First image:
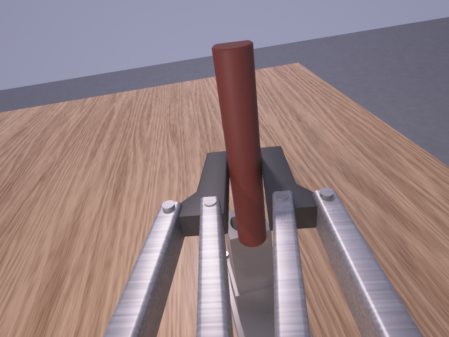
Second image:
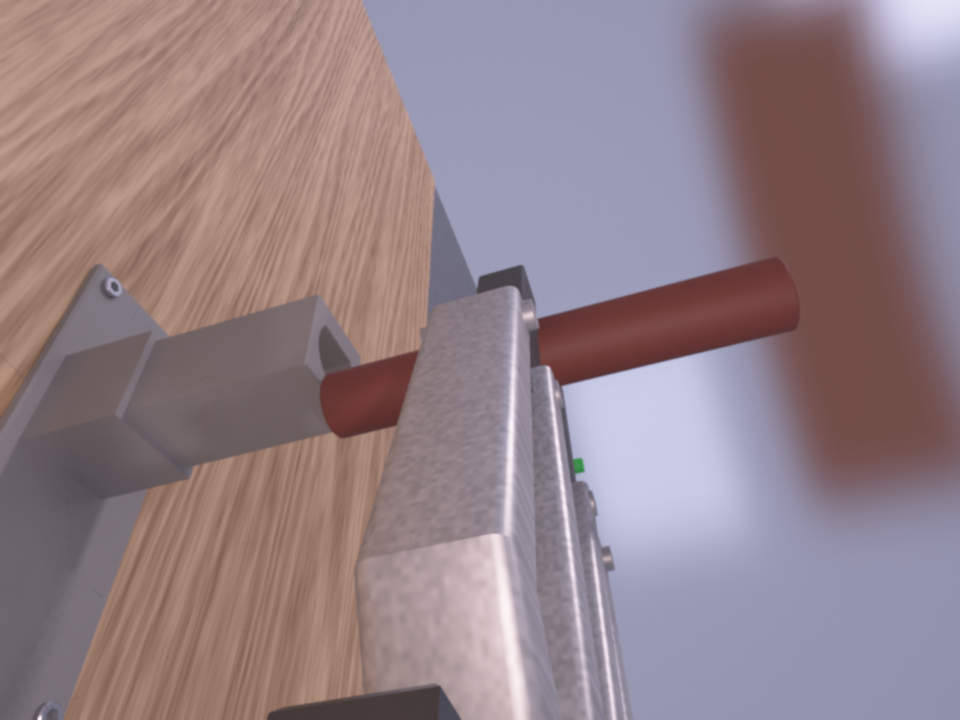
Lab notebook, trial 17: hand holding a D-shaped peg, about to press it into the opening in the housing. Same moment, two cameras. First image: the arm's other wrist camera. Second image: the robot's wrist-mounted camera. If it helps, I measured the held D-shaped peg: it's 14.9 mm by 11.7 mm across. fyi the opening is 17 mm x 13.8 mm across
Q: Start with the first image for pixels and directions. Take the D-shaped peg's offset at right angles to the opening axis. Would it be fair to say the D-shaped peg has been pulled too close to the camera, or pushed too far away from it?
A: pulled

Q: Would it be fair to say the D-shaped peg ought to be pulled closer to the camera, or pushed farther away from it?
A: pushed

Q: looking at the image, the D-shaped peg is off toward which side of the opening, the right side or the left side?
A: the right side

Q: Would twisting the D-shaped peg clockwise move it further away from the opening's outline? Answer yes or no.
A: Yes
